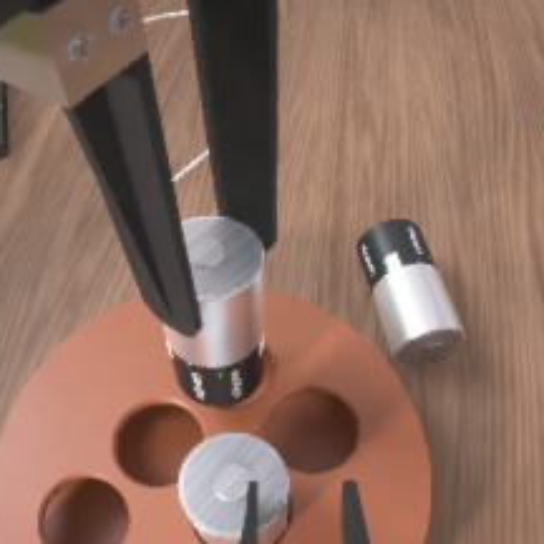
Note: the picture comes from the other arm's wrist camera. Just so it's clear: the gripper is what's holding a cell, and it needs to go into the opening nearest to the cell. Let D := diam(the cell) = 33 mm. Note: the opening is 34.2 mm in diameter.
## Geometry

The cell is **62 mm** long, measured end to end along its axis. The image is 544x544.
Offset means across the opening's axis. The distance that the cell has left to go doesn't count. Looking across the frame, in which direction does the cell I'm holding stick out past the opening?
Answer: To the left.

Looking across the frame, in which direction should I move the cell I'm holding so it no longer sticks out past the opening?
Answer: To the right.

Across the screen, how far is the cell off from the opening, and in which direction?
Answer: 4.1 mm to the left

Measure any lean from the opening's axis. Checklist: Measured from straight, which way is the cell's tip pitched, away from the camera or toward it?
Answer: The tip is pitched 3° toward the camera.

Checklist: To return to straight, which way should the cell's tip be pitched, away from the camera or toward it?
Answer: The tip should be pitched 3° away from the camera.

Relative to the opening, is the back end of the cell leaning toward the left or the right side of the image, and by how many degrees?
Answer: Toward the right side, 2 degrees

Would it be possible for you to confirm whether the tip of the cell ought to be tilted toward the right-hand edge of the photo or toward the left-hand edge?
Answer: It ought to be tilted toward the right-hand edge.

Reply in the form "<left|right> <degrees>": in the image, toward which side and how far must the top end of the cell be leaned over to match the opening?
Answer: left 2

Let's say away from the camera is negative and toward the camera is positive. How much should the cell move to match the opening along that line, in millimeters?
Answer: -5.8 mm
